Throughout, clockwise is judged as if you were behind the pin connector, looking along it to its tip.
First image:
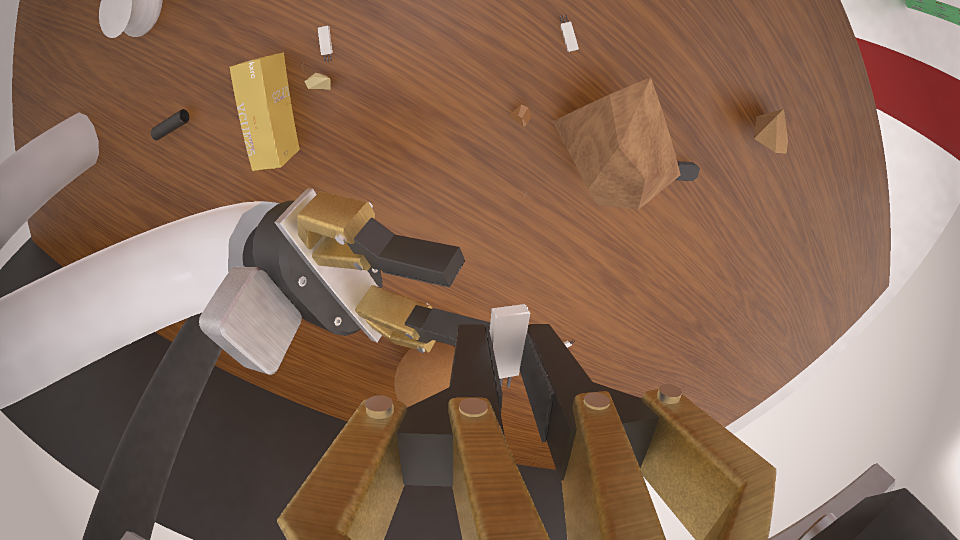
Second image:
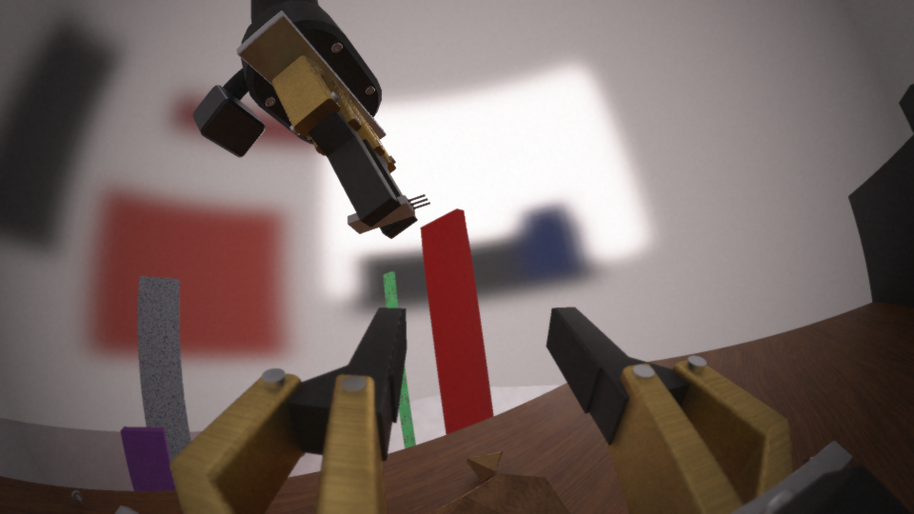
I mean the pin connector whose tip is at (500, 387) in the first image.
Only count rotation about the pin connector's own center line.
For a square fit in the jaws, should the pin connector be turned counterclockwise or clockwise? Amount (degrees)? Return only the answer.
Clockwise, 11.5°
